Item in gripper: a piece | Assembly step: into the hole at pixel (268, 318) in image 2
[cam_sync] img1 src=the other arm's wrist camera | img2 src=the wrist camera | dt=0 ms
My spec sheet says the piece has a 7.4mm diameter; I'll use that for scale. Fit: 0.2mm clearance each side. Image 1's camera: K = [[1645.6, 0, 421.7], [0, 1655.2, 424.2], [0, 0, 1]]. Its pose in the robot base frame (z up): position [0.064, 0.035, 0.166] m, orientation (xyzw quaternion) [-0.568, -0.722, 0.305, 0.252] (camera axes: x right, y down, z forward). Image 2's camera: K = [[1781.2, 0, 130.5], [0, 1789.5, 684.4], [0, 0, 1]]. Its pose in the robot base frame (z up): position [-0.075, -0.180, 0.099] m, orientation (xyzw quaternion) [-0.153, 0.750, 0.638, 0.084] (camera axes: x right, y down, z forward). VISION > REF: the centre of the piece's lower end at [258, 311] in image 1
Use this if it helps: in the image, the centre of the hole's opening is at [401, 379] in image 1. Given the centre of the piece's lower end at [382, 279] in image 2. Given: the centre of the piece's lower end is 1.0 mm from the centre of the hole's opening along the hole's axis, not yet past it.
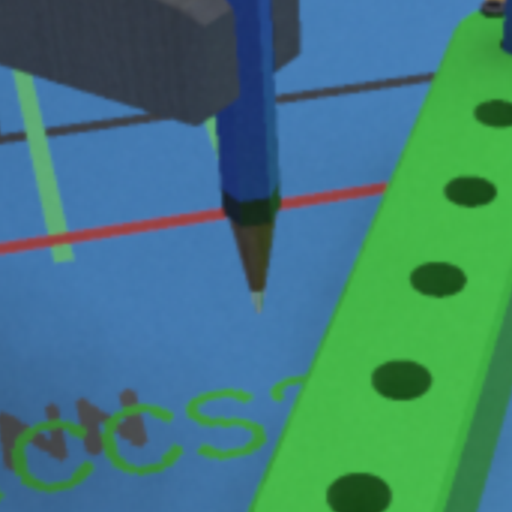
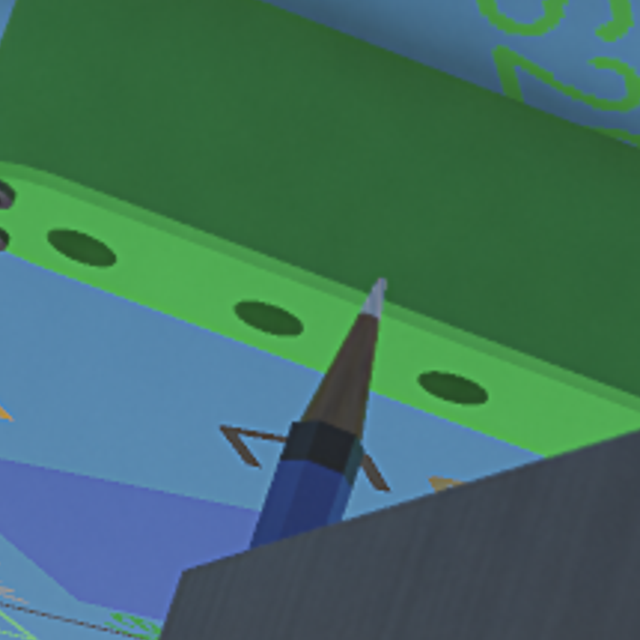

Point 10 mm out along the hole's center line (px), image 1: [402, 319]
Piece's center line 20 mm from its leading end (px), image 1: [250, 186]
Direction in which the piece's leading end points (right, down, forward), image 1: [-0.02, 0.72, 0.69]
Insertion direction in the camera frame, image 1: [-0.02, 0.73, 0.69]
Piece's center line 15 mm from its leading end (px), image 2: [333, 423]
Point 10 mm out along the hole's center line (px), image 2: [239, 404]
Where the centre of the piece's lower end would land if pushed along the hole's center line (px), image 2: [385, 270]
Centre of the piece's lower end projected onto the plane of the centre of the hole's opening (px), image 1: [259, 317]
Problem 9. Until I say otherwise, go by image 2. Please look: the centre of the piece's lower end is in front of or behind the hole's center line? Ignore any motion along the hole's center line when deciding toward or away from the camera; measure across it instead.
In front
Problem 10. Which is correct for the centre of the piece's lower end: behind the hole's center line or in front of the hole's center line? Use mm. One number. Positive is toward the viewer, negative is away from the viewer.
20
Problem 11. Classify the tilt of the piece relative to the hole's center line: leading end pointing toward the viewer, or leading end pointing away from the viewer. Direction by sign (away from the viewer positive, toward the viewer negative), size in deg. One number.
0.0
